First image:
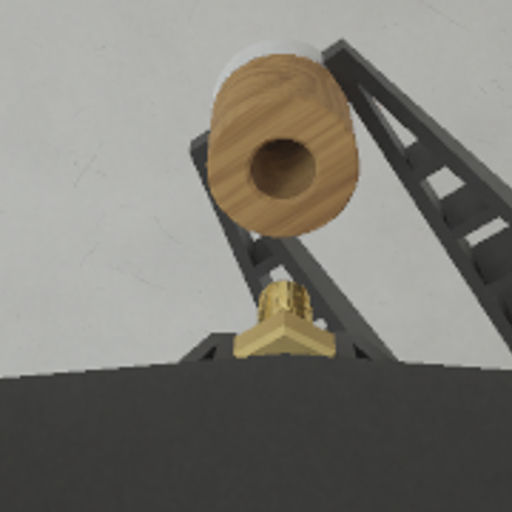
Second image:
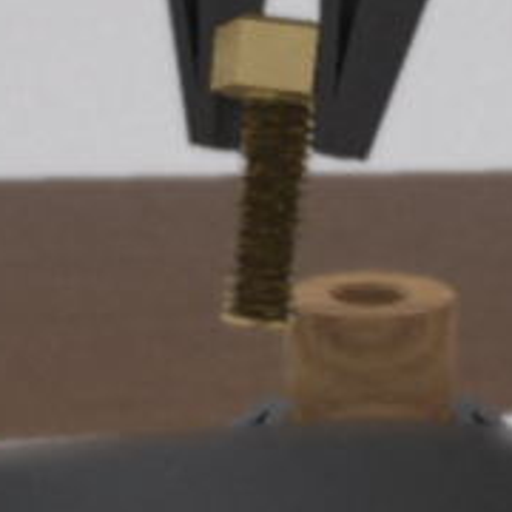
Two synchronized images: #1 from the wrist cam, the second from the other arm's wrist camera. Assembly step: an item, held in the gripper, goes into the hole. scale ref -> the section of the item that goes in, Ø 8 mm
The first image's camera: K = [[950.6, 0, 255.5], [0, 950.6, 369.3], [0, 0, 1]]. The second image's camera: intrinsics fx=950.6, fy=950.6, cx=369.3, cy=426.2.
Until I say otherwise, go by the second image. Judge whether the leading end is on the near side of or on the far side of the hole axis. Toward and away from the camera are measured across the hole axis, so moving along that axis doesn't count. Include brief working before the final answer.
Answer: The second image: leading end at [258, 323], hole at [369, 293]
The first image: leading end at [284, 303], hole at [283, 171]
Let g be the gap along the axis, d the offset away from the second image's camera, and s the offset to the right in the second image
s ≈ -12.5 mm
In the second image it looks -3.1 mm out along the axis: 0.96 g + 0.27 d + 0.01 s = -3.1
In the first image it looks 19.4 mm out along the axis: 0.44 g - 0.74 d - 0.51 s = 19.4
Solving: g = 1.6 mm, d = -16.7 mm
Answer: Near side
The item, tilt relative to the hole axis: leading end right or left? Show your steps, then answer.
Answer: Leading end at [258, 323]
20 mm back along its center line: [279, 125]
If it were straight, that would be at [249, 123]
The difference has a component of 27.7 px right
At about 10.21 px/mm, that's 27.7 / 10.21 = 2.7 mm
Its rear end leans asin(2.7 / 20) = 8° that way, so its leading end points left
Answer: Left
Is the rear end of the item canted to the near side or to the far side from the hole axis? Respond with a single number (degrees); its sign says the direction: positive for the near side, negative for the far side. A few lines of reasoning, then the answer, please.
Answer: If it were straight, the item would be seen about 73° from end-on
It's seen about 85° from end-on
Its rear end leans 85 - 73 = 12° to the far side, so its leading end points to the near side
Answer: -12
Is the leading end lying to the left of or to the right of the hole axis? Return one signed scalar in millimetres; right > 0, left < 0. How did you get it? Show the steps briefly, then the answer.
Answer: Leading end at [258, 323], hole at [369, 293]
Gap along the axis ≈ 1.6 mm
Pushed straight in, it lands at [259, 337]
Its miss has a component of 110.7 px left
Scale that way ≈ 8.82 px/mm
Offset = 110.7 / 8.82 = 12.6 mm
Answer: -12.6
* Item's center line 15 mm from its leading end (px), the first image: [284, 340]
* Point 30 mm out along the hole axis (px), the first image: [289, 290]
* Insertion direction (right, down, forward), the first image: [0.00, -0.61, 0.79]
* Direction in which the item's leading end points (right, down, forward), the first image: [0.03, -0.39, 0.92]
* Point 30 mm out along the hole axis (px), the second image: [369, 26]
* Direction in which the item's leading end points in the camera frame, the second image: [-0.12, 0.97, 0.19]
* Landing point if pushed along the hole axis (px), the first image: [284, 298]
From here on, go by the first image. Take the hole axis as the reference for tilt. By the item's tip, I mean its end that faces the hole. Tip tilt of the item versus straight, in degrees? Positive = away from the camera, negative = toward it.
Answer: +15°
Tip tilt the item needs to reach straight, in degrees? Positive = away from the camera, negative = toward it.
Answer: -15°
